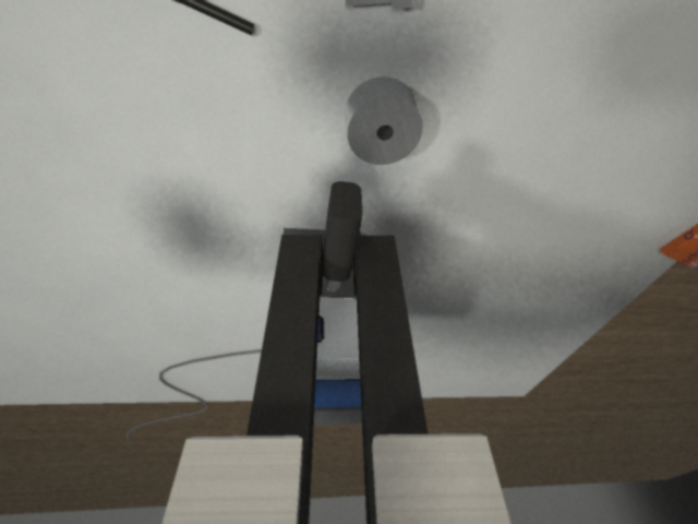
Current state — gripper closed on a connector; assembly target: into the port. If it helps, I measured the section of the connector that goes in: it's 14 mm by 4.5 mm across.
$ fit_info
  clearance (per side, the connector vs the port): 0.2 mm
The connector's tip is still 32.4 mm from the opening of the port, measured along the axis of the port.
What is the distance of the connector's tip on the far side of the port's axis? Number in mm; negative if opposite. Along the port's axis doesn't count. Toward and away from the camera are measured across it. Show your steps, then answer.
Leading end at (333, 277), port at (318, 328)
Gap along the axis ≈ 32.4 mm
Pushed straight in, it lands at (325, 323)
Its miss has a component of 5.5 px further from the camera
Scale that way ≈ 1.95 px/mm
Offset = 5.5 / 1.95 = 2.8 mm
Answer: 2.8
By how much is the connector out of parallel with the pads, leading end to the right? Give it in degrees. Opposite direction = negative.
-6
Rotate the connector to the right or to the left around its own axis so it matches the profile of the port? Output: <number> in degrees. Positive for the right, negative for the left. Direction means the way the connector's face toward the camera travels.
3
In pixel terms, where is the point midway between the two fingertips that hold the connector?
(338, 251)
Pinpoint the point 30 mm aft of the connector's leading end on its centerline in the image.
(343, 218)
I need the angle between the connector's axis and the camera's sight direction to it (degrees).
40 degrees
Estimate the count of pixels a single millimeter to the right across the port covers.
2.3
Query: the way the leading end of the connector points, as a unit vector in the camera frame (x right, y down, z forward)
[-0.13, 0.66, 0.74]
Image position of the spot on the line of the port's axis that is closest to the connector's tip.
(325, 282)
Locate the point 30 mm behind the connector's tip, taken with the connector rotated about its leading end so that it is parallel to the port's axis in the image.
(343, 218)
